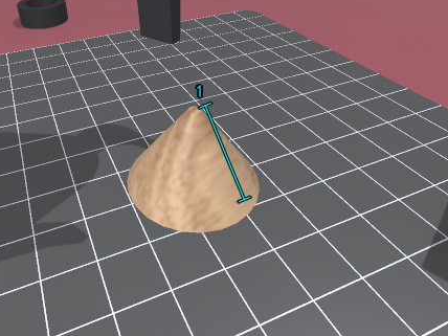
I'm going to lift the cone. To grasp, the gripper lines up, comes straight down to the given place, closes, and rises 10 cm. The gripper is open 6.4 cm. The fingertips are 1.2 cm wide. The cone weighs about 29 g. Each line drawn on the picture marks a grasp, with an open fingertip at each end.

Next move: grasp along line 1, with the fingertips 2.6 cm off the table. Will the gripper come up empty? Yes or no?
Yes
